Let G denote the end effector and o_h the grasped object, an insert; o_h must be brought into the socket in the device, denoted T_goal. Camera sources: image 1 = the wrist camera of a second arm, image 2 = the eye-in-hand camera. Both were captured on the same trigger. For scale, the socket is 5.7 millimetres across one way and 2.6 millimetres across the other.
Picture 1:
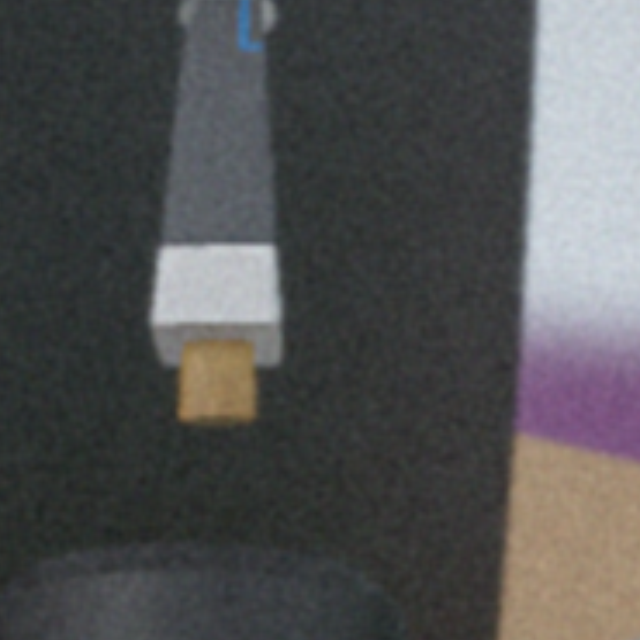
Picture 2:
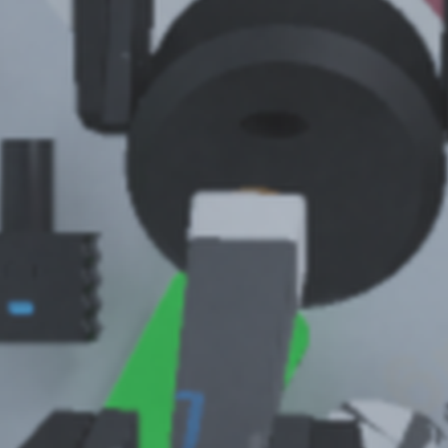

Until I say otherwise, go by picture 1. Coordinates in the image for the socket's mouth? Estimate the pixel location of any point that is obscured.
(199, 566)

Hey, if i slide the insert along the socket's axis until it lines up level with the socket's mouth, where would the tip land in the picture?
(214, 571)

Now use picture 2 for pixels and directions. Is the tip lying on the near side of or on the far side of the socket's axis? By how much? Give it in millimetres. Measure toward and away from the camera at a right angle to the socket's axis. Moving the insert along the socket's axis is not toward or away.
1.4 mm to the far side

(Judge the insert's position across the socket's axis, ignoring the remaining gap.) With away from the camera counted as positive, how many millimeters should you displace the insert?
-1.4 mm

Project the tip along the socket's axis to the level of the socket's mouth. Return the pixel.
(263, 138)

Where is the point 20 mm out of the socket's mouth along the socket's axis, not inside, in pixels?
(258, 249)

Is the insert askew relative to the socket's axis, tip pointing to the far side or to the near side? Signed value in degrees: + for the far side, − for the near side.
0

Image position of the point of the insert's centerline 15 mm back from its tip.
(239, 305)

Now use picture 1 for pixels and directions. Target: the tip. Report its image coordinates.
(217, 419)

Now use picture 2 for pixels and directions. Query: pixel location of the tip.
(254, 199)

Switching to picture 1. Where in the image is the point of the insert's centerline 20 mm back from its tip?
(223, 165)

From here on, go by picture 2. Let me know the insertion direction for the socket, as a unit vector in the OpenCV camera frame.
[0.00, -0.52, 0.85]

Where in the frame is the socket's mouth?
(274, 125)

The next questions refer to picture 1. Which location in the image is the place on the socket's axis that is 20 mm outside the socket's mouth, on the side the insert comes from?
(204, 284)

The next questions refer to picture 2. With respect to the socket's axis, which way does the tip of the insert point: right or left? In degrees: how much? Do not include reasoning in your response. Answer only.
0°
